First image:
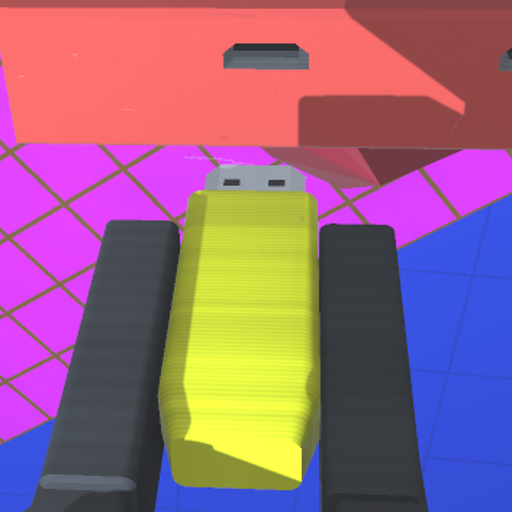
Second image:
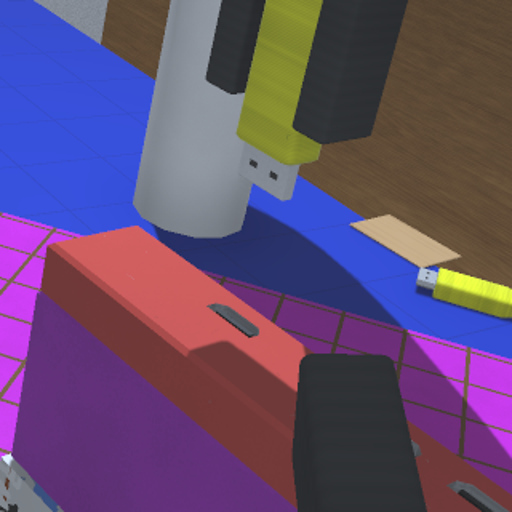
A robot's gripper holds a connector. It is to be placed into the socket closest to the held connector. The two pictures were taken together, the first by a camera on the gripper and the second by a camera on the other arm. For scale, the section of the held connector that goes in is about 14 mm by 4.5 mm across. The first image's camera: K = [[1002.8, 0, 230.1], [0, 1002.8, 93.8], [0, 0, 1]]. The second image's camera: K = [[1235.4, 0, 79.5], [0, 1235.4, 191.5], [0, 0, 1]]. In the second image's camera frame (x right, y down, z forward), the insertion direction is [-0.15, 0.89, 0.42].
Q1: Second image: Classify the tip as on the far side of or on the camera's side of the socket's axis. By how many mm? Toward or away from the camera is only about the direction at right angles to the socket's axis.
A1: 0.2 mm to the far side
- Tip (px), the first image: [255, 176]
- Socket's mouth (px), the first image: [265, 56]
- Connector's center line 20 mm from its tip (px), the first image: [249, 274]
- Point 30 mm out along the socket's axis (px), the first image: [258, 162]
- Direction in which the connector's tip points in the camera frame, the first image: [0.06, -0.54, 0.84]
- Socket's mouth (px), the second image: [235, 319]
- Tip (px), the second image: [266, 186]
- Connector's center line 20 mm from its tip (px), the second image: [287, 100]
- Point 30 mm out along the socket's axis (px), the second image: [263, 201]
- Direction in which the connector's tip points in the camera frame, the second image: [-0.15, 0.89, 0.42]
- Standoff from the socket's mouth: 33.5 mm
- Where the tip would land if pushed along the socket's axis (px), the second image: [235, 318]
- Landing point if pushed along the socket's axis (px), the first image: [264, 56]
